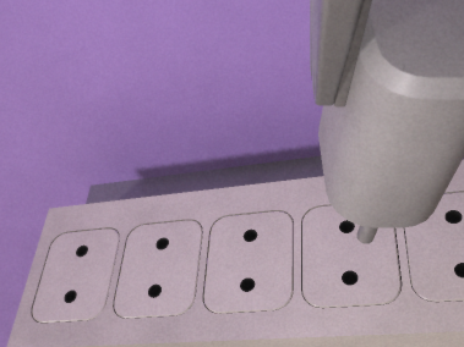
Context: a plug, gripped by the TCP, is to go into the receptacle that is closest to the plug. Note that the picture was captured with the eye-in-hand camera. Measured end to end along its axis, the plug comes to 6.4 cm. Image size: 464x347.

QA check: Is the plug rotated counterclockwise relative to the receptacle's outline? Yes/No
Yes
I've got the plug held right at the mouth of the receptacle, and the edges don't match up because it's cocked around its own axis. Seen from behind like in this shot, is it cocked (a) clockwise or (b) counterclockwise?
b
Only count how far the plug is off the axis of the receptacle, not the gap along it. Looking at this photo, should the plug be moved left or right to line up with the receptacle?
It should be moved left.
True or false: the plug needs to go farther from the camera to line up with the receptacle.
True
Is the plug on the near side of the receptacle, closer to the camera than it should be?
Yes
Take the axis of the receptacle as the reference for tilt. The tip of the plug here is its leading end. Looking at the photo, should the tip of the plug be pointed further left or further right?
It should be pointed further right.
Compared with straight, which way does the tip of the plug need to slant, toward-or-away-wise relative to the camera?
Toward the camera
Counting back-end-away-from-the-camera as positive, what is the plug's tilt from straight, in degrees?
-3.4 degrees
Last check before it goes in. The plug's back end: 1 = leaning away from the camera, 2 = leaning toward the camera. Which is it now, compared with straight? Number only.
2
